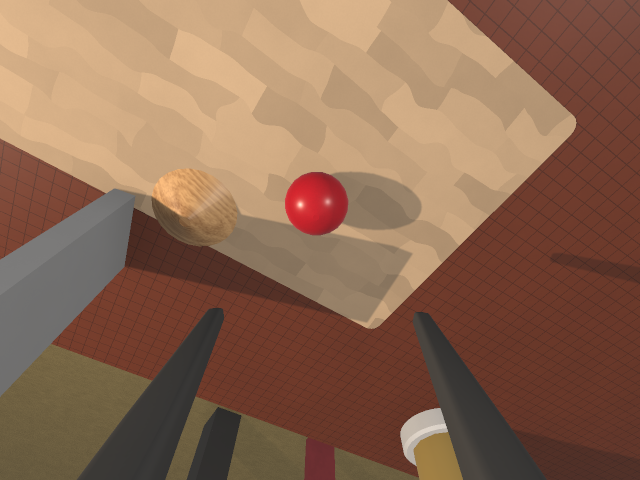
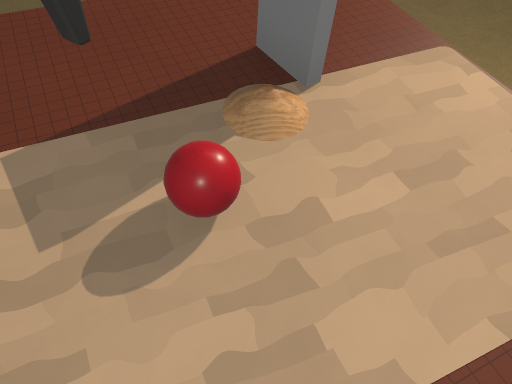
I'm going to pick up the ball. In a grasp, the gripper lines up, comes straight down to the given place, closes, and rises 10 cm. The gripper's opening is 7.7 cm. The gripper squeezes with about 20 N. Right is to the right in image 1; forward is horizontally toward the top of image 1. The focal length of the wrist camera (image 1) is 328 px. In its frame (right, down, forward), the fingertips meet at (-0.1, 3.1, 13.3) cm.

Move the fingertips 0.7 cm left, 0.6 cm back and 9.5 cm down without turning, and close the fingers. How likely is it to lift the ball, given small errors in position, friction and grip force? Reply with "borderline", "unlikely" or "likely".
borderline

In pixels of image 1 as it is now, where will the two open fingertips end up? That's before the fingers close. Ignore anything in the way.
(252, 223) and (368, 225)

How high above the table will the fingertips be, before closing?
2.8 cm
